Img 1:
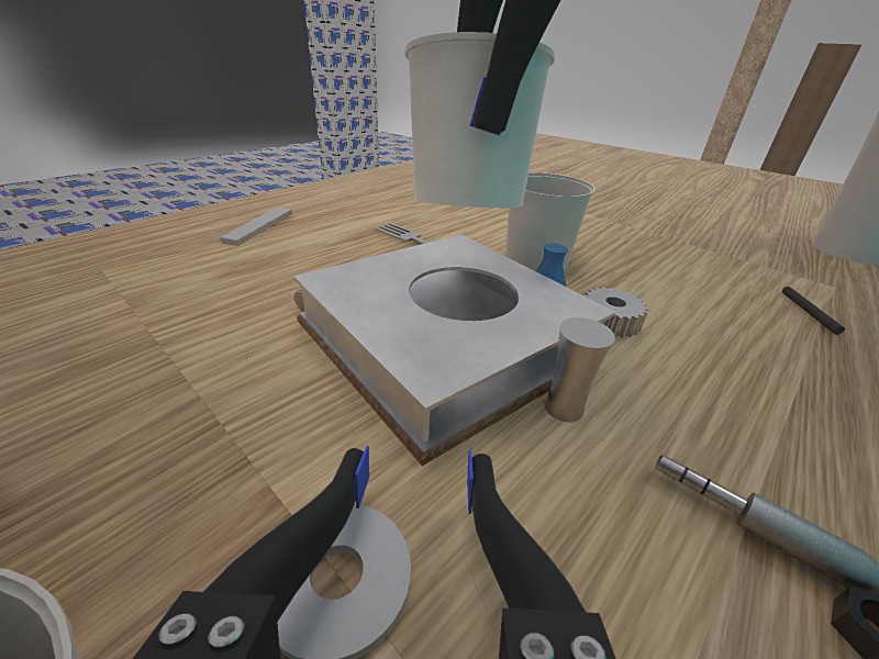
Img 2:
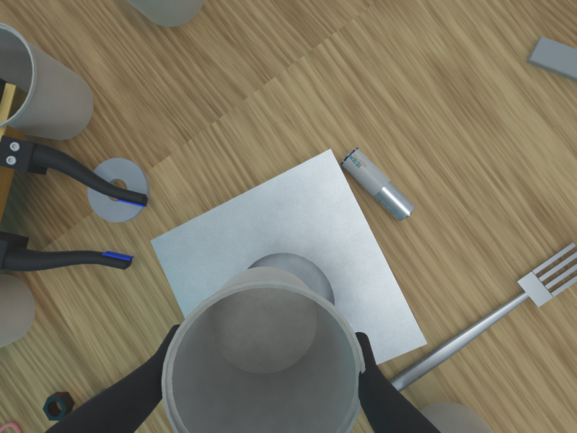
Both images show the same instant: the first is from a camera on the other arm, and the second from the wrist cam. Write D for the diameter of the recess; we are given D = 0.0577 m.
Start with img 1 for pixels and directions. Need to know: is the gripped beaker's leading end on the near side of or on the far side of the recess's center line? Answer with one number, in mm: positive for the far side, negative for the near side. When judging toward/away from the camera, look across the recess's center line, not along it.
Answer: -1.6

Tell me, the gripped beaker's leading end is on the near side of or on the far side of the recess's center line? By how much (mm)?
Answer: 1.6 mm to the near side

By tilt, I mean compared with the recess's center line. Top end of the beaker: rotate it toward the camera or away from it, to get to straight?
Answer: Toward

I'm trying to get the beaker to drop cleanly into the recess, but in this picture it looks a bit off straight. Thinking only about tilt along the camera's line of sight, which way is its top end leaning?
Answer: Away from the camera
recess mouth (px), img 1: (463, 291)
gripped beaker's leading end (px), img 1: (468, 202)
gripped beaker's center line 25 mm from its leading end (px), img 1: (472, 142)
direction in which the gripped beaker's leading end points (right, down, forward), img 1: [-0.05, 0.93, 0.36]
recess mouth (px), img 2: (283, 303)
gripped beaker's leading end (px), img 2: (264, 321)
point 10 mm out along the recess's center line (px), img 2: (280, 307)
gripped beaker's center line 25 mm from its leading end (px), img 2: (264, 341)
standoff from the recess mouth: 47.1 mm
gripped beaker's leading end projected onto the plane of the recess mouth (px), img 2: (282, 299)
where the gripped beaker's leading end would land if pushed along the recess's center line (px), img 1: (460, 292)

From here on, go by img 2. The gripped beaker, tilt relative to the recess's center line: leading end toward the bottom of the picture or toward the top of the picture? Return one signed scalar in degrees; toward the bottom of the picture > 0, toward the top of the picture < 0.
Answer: -3

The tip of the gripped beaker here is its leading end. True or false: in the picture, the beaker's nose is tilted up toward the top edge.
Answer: True

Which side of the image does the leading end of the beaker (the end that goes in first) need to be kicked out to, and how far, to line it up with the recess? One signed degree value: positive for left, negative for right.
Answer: -13°
